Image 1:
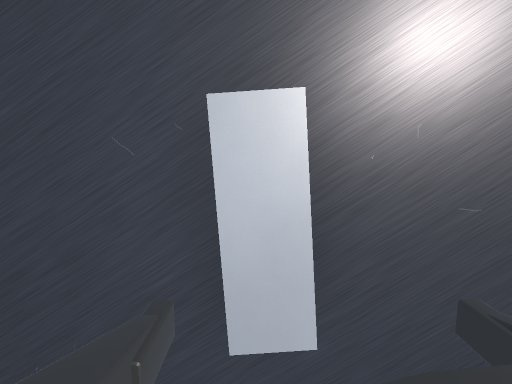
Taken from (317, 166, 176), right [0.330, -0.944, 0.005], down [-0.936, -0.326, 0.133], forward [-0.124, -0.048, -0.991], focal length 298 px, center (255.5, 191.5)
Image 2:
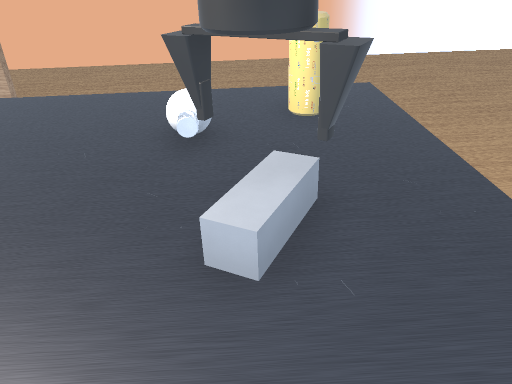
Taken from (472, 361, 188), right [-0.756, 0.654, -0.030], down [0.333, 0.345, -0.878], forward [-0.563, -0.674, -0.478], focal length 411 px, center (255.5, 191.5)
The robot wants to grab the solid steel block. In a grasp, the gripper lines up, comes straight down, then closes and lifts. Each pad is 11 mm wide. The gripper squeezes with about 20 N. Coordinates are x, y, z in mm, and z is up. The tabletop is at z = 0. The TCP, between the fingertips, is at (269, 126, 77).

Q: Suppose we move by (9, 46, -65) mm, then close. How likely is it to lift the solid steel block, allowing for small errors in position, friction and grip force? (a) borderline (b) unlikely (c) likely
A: a

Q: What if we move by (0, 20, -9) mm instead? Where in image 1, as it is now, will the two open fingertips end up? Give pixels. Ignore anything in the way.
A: (129, 289) and (392, 288)

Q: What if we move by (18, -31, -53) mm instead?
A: (268, 250) and (457, 249)

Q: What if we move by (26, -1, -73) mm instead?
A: (222, 210) and (392, 210)

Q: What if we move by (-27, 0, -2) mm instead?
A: (154, 379) and (422, 378)

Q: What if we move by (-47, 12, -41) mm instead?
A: (146, 347) and (343, 346)

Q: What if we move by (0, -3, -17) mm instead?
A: (192, 296) and (433, 295)
